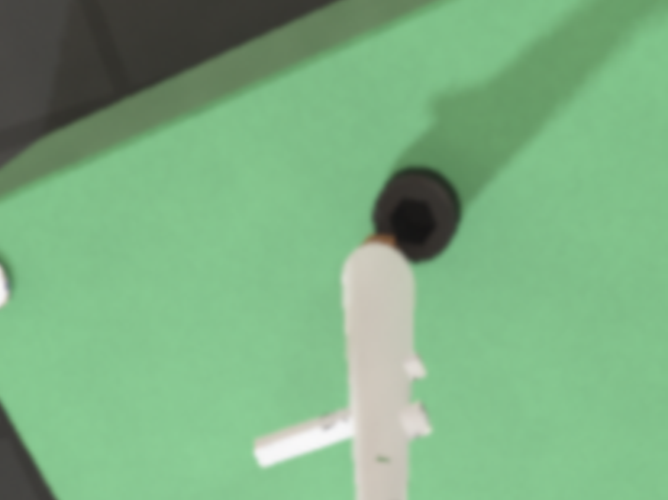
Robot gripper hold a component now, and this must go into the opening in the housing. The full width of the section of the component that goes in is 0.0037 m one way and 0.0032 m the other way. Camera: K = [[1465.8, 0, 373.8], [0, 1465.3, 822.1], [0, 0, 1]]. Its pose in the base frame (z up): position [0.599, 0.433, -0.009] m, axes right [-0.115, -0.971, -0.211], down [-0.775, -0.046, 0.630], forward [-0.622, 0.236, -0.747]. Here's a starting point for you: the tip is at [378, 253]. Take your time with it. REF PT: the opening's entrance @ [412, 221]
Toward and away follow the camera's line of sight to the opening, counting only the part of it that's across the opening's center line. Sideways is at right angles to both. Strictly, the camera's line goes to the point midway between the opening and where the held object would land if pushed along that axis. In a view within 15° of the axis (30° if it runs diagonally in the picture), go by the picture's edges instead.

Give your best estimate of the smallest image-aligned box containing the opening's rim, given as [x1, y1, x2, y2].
[389, 197, 436, 245]
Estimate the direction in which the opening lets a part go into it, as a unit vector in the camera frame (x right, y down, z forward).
[0.21, -0.63, 0.75]
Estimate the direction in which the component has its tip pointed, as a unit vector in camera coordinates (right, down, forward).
[-0.01, -0.75, 0.67]
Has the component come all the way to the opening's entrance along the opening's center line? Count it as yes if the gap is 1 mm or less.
Yes
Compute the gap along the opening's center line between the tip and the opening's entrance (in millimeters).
0.6
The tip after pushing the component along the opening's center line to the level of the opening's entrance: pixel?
[379, 251]
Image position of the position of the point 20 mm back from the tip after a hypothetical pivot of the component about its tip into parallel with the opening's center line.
[317, 353]
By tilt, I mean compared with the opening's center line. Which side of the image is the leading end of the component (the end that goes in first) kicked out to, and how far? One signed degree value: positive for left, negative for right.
15°
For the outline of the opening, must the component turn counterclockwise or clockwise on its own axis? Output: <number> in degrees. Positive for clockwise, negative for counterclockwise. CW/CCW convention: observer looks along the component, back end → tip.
-3
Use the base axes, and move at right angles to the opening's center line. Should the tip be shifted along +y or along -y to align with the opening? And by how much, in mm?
2.9 mm -y
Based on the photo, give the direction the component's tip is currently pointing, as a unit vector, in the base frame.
[0.16, 0.20, -0.97]
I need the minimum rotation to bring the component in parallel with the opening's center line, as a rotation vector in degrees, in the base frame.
[-11, 9, 0]
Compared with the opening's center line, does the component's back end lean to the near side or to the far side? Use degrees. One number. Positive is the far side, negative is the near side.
+1
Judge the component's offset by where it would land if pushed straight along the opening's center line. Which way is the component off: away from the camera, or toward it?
away
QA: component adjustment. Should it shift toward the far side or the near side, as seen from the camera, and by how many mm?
Near side, 3.4 mm
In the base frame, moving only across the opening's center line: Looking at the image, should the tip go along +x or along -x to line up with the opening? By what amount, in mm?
2.1 mm +x
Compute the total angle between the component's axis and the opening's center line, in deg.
15
